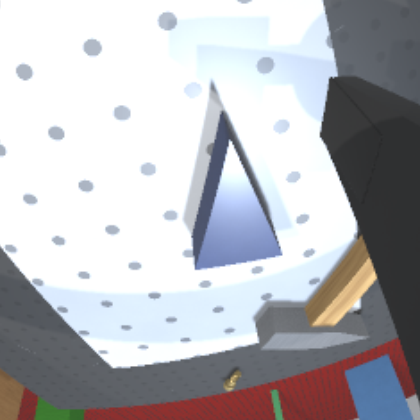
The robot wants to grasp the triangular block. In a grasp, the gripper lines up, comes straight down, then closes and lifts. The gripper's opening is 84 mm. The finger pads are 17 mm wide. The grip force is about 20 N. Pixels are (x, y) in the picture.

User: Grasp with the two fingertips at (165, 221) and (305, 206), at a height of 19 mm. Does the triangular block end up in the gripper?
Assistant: Yes
